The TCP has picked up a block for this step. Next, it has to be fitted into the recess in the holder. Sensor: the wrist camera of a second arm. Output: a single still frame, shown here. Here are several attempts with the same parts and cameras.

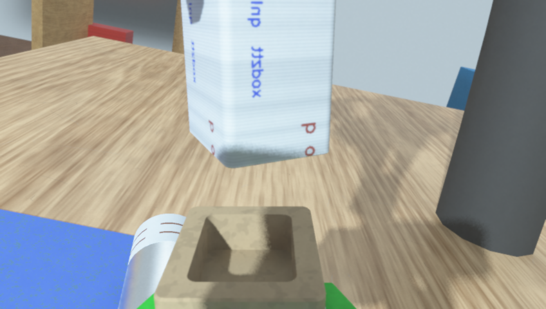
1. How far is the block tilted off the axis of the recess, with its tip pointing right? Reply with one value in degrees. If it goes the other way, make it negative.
0
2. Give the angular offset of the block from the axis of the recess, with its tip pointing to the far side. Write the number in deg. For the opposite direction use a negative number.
0
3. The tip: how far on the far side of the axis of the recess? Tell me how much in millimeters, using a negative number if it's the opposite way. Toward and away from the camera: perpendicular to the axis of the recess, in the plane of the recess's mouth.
0
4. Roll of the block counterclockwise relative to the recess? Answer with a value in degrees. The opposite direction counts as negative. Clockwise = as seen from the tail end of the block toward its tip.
25
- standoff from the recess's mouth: 21 mm

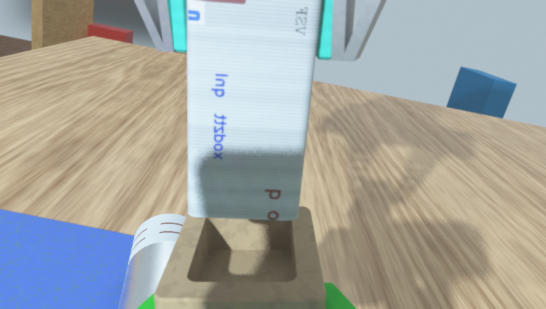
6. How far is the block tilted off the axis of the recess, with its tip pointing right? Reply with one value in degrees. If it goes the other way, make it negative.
-4
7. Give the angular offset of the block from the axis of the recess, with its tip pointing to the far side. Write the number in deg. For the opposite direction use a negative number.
3
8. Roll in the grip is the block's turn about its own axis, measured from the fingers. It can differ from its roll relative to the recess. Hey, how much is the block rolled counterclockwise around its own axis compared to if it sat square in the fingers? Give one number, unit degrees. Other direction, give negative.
24
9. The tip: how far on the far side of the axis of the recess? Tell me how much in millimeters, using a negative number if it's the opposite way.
0
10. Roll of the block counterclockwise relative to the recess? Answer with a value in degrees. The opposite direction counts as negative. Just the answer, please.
3
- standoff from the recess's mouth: 12 mm

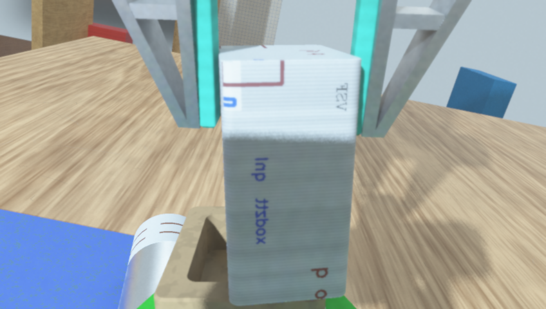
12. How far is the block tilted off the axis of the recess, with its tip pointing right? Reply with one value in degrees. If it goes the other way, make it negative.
0
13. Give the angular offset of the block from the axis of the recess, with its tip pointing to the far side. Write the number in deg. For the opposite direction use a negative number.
0
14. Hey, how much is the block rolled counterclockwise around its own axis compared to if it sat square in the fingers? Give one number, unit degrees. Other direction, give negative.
11
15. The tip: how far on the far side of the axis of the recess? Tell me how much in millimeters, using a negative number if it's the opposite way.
-8
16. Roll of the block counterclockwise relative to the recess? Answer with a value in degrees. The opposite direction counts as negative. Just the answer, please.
7
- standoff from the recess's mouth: 2 mm

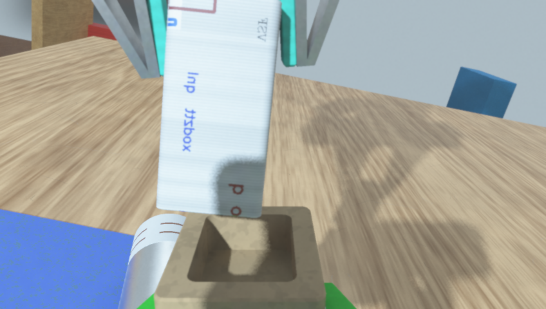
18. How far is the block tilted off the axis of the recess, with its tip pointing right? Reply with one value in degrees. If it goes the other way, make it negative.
-7
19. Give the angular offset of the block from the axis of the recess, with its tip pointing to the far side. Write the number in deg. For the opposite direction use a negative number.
-10
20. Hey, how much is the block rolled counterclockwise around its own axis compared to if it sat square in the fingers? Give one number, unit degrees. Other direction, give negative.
-3
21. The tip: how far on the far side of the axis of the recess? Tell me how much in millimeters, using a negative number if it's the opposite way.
4
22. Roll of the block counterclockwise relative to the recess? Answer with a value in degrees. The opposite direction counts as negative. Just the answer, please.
0
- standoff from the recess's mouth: 9 mm
